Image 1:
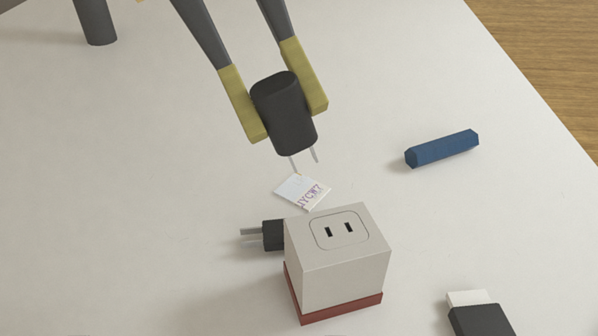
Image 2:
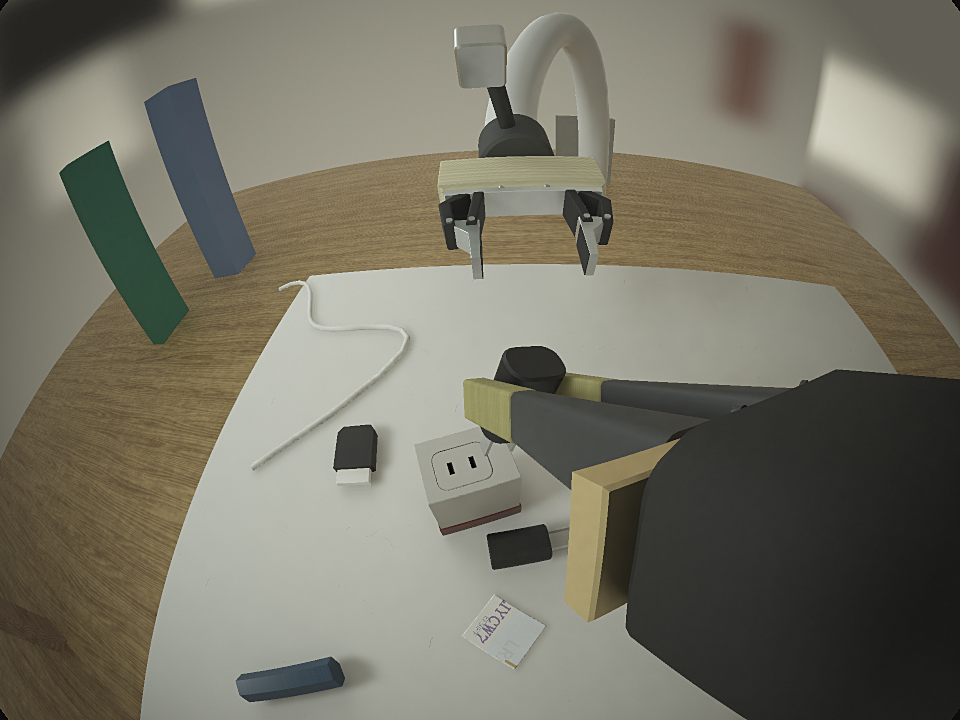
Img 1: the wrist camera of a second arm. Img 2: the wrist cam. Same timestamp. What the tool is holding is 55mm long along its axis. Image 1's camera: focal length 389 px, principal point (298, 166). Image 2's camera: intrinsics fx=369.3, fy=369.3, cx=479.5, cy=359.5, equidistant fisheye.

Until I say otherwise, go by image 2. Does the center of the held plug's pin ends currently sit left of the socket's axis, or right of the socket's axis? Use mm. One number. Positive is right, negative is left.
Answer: 18.4

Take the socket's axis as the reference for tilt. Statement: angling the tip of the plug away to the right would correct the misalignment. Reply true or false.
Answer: true

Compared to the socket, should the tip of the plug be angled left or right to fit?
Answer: Right.

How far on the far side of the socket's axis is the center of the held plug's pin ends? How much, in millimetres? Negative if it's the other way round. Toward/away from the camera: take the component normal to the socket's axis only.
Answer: -15.2

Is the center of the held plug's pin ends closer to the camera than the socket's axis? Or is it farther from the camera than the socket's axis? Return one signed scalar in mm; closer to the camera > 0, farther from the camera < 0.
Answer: 15.2

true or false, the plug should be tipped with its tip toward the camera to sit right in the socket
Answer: false

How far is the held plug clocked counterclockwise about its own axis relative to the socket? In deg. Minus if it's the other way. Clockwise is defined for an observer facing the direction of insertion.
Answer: 2
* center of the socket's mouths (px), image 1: (338, 229)
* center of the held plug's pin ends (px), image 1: (305, 164)
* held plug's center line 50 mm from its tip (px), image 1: (275, 91)
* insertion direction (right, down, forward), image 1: [0.00, 0.76, 0.65]
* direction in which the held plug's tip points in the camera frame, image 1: [0.29, 0.67, 0.68]
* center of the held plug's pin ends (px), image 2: (496, 448)
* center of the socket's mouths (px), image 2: (461, 465)
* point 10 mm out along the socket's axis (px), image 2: (459, 457)
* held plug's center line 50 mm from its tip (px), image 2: (531, 370)
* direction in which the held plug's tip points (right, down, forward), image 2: [-0.22, 0.73, 0.65]
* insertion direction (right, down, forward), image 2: [0.07, 0.69, 0.73]
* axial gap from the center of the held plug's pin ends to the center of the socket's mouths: 40.0 mm
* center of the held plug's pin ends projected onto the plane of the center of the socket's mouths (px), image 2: (498, 484)
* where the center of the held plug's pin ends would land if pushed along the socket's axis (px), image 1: (304, 213)

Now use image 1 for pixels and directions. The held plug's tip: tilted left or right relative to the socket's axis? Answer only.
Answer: right

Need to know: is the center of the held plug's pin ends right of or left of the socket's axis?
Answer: left
